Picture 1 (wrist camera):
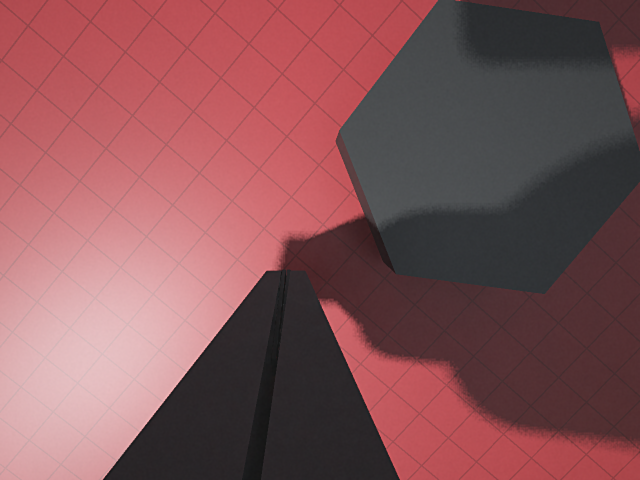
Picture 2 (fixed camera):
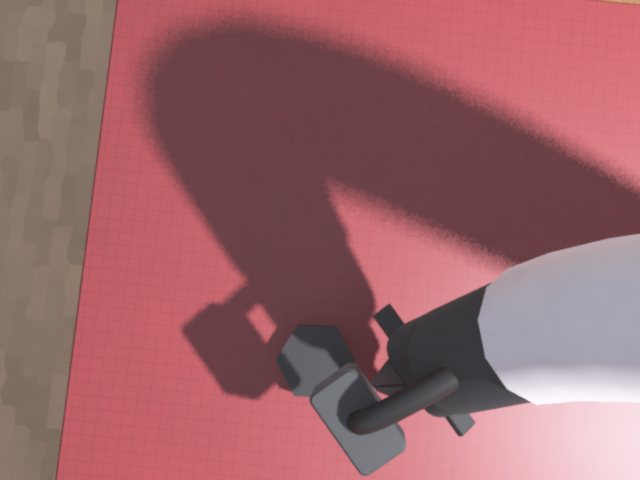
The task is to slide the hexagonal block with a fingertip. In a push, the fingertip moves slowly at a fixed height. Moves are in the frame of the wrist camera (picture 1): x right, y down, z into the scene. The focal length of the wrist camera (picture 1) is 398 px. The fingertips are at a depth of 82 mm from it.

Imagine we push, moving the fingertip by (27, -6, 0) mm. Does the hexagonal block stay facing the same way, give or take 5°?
No

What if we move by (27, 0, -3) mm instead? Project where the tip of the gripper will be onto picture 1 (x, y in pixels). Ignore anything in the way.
(424, 278)
